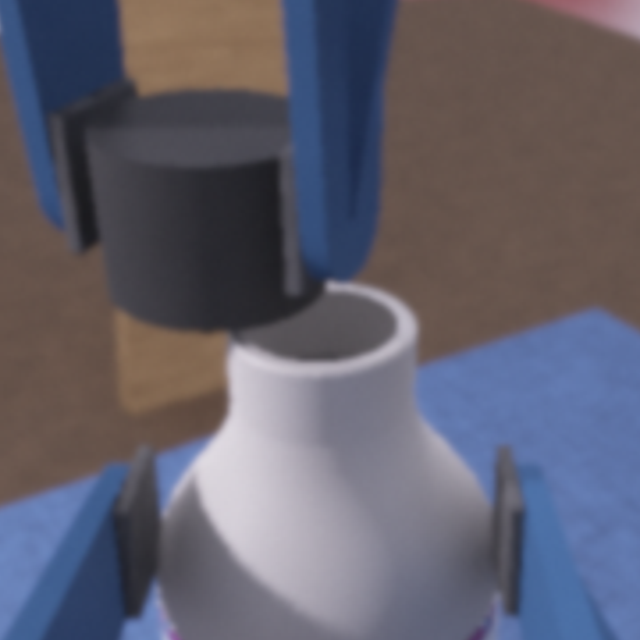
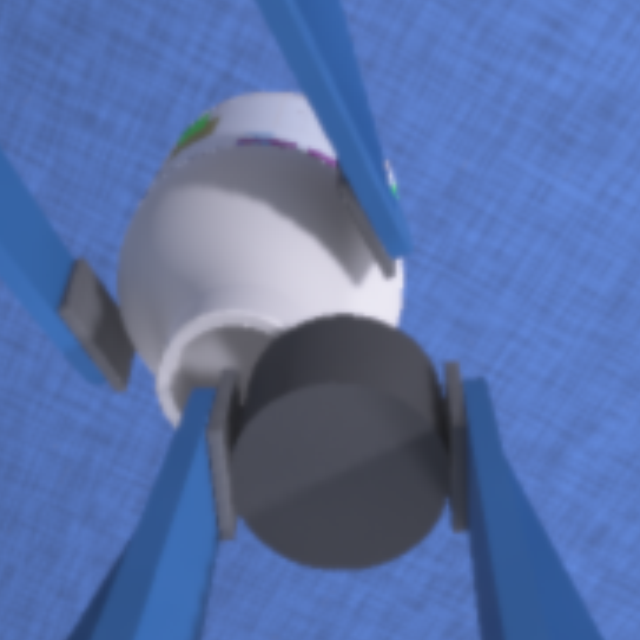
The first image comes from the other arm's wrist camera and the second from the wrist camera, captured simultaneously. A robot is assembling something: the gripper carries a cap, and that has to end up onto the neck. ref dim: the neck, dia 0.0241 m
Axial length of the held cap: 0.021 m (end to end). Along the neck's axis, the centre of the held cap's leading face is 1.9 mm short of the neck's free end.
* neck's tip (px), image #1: (321, 323)
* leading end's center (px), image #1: (219, 281)
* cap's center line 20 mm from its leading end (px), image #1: (207, 133)
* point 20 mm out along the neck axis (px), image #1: (316, 173)
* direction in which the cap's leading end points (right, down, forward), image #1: [-0.02, 0.83, 0.55]
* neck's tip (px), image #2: (237, 386)
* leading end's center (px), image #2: (345, 402)
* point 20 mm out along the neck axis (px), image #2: (220, 457)
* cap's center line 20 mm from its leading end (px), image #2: (340, 476)
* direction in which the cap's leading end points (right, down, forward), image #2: [-0.03, -0.45, 0.89]
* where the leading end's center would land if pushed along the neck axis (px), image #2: (345, 396)
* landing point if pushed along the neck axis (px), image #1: (220, 294)
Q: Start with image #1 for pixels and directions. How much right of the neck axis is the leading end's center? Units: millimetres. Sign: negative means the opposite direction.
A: -12.7
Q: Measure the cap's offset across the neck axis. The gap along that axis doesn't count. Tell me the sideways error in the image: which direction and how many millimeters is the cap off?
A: Left, 12.7 mm
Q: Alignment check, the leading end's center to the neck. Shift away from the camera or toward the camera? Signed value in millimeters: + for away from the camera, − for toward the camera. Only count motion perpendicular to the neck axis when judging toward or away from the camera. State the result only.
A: -9.4
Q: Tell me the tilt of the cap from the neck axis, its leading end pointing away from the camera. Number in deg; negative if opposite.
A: 0
